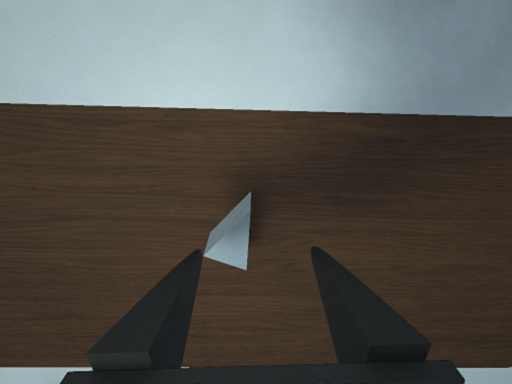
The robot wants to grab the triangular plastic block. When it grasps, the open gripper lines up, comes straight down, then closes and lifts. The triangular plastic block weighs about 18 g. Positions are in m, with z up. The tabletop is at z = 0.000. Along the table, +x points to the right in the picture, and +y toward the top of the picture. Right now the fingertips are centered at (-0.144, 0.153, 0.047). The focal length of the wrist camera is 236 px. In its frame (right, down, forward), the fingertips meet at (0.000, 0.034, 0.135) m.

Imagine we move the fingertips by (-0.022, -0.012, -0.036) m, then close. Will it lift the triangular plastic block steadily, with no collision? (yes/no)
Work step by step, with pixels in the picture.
Open fingertips: (183, 236) and (268, 234)
Their height above the table: 0.011 m
Way in: clear.
The fingers overlap it by 0.018 m from their tips.
Width at the pads: 0.030 m
Once gripped, the pads press on it head-on.
Weight: about 18 g
Center of mass: (234, 234), 0.006 m horizontally from the middle of where it's gripped
The pads can hold that.
Answer: yes

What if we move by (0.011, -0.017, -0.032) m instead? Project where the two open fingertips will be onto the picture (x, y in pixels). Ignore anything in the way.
(228, 244) and (313, 242)

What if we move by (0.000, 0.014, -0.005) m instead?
(201, 229) and (311, 226)
